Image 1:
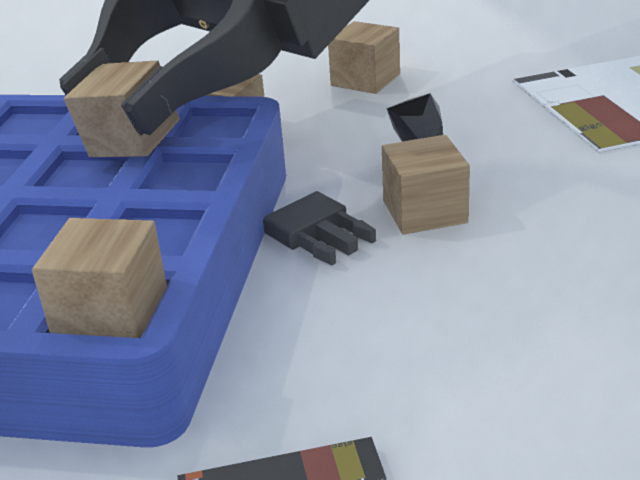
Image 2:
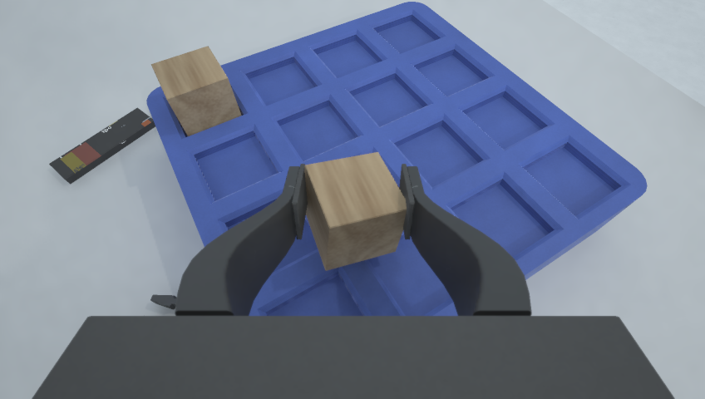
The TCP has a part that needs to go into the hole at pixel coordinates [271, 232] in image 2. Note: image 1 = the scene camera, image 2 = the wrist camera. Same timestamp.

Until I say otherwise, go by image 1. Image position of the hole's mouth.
(186, 167)
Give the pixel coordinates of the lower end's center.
(135, 138)
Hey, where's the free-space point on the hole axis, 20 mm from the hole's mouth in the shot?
(178, 121)
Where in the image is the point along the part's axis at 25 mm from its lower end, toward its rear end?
(113, 84)
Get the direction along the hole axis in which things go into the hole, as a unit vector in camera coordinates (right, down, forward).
[0.07, 0.84, 0.54]
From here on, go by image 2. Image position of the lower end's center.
(348, 231)
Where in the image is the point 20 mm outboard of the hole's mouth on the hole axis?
(261, 207)
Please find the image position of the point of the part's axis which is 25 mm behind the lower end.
(355, 190)
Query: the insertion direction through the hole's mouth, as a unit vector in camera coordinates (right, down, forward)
[0.00, 0.54, 0.84]
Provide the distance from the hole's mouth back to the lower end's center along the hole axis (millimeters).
3.4 mm
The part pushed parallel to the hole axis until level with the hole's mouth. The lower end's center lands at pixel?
(348, 235)
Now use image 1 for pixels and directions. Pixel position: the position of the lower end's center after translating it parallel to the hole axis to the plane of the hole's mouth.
(136, 145)
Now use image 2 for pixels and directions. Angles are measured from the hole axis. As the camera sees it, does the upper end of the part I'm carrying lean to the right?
Yes
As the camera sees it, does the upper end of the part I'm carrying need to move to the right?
No
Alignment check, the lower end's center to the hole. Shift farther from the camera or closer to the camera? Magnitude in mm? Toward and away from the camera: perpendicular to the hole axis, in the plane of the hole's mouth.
Farther, 9.7 mm
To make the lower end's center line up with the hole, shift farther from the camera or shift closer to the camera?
Farther
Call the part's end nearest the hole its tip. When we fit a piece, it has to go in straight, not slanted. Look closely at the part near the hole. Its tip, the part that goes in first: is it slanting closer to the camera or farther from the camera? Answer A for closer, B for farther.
A
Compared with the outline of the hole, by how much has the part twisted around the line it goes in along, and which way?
Clockwise, 11°.
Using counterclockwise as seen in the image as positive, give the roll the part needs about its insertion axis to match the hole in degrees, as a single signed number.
11
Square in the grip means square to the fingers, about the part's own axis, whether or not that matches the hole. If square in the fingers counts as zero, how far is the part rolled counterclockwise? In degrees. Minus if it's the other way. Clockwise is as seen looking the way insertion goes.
20
